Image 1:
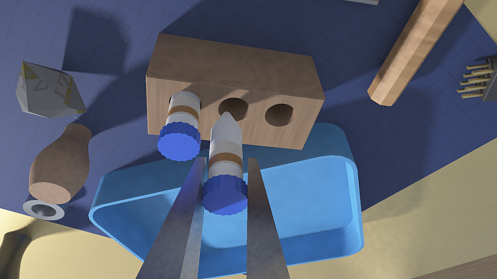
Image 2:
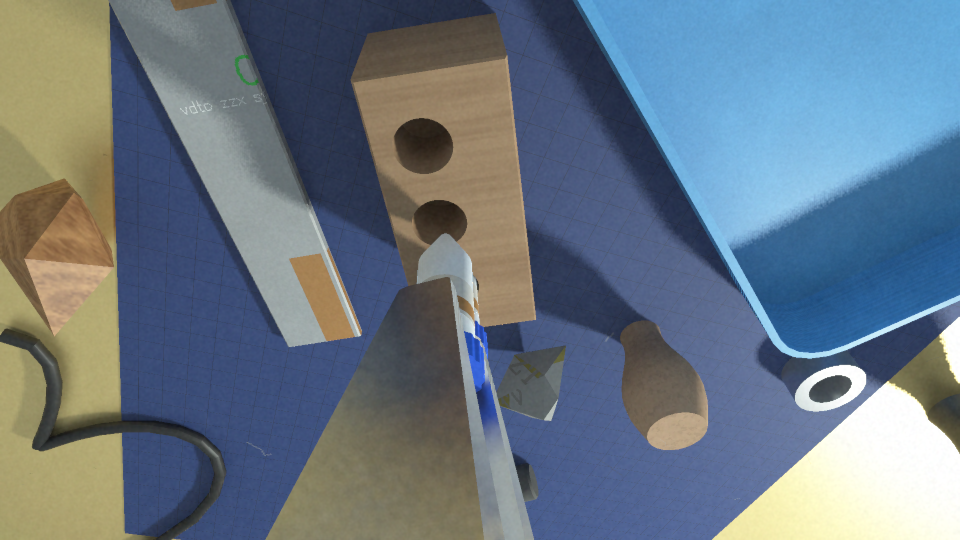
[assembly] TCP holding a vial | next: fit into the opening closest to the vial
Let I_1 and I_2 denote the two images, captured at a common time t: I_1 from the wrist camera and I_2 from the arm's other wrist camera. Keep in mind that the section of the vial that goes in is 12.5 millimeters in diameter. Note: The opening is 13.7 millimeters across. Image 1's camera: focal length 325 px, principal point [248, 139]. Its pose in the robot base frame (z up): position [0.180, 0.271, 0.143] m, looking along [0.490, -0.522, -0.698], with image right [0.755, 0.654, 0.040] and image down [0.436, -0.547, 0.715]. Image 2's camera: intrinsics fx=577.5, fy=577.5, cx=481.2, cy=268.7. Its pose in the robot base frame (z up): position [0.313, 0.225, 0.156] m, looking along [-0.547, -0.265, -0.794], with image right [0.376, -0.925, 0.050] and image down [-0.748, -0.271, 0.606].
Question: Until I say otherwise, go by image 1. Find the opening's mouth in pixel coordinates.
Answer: [233, 109]
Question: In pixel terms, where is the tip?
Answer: [226, 114]
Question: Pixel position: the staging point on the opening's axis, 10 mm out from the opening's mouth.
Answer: [234, 125]
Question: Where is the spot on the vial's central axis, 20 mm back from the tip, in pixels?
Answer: [226, 147]
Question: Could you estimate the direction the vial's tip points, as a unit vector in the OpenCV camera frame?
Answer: [-0.04, -0.71, 0.71]
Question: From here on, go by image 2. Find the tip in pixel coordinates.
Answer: [445, 238]
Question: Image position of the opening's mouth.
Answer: [439, 223]
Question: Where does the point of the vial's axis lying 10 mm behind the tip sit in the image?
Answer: [445, 263]
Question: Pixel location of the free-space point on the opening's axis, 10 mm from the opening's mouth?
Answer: [439, 246]
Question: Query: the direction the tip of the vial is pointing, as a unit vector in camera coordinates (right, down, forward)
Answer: [-0.04, -0.61, 0.79]
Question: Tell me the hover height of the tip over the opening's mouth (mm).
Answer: 2
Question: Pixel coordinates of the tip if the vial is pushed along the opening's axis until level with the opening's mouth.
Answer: [445, 233]
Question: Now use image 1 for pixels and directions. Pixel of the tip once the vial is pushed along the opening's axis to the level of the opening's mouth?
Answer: [226, 110]
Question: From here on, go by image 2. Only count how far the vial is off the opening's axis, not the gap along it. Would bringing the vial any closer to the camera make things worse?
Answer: No
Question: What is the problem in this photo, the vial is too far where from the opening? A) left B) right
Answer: B
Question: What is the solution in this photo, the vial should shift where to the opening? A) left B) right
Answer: A
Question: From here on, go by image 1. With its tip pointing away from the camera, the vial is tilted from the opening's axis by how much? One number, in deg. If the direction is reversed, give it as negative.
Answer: +1
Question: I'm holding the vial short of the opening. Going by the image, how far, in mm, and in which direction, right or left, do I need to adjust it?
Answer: 3 mm, right
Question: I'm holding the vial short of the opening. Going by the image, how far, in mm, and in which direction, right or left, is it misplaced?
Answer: 3 mm, left
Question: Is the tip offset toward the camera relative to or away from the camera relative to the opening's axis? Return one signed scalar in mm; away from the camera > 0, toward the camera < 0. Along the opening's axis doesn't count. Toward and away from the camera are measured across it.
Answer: 0
